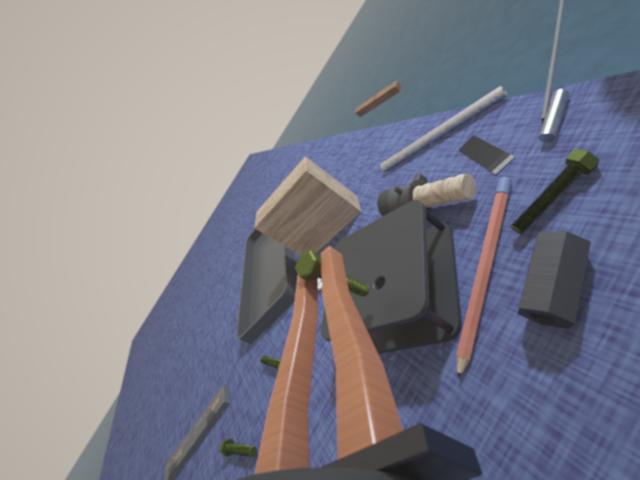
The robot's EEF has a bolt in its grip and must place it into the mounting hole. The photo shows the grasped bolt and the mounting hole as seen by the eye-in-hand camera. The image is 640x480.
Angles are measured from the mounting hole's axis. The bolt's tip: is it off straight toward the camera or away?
Away, by 14°.
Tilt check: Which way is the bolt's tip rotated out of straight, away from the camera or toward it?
The tip is rotated 14° away from the camera.
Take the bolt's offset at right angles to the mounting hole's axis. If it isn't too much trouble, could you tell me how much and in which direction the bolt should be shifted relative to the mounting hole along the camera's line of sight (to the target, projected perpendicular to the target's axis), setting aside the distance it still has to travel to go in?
7 mm away from the camera
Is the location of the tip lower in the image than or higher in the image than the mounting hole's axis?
Lower
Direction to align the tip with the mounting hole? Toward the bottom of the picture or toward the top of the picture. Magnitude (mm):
Up, 9 mm
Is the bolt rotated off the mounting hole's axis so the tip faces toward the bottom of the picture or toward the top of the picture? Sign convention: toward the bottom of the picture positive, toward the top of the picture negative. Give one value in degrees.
-4
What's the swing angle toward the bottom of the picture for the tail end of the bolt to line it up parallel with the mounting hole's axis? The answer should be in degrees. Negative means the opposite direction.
-4
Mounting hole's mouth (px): (379, 282)
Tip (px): (364, 290)
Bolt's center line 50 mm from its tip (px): (305, 264)
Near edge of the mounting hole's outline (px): (383, 285)
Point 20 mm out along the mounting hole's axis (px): (356, 268)
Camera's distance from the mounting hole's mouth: 21.1 cm
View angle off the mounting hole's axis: 51 degrees
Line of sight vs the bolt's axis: 39 degrees
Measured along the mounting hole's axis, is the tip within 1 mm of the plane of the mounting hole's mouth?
No
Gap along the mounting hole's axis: 12 mm
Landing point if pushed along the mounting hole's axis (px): (377, 299)
